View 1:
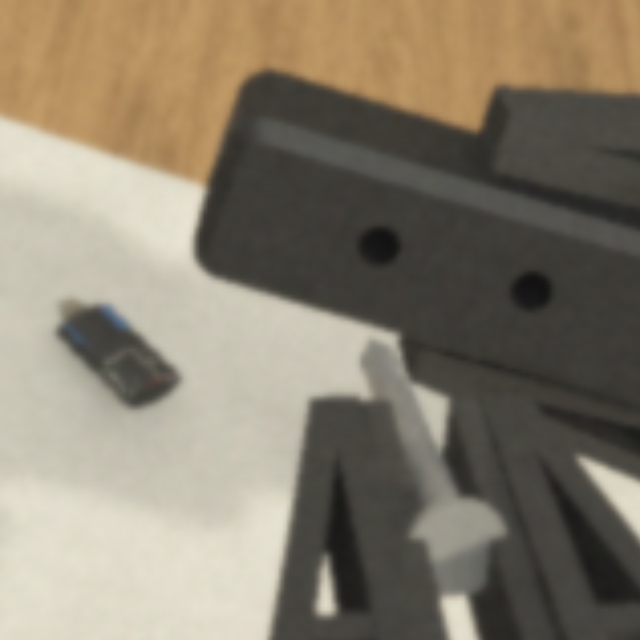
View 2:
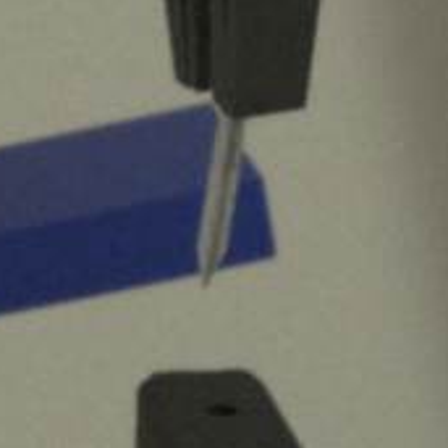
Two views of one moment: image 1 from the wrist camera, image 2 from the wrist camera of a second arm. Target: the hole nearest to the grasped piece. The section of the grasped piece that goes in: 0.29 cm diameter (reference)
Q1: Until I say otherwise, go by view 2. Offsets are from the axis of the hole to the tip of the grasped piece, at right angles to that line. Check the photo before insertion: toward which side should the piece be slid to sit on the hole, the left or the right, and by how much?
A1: The right, 2 mm
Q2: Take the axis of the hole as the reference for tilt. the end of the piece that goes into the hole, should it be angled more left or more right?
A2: right
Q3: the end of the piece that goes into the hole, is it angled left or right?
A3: left
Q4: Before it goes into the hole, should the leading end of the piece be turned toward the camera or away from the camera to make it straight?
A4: toward
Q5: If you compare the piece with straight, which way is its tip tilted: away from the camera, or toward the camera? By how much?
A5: Away from the camera, 6 degrees
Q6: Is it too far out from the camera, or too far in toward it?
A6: Too far in toward the camera, 1 mm.
